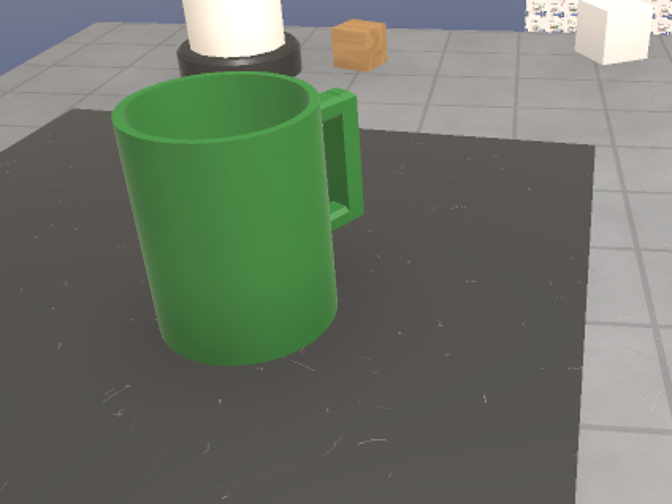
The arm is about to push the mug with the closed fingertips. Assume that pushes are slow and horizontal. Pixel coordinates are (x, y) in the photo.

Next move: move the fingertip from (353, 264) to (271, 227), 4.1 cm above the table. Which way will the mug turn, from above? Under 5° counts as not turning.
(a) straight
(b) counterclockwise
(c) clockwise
a
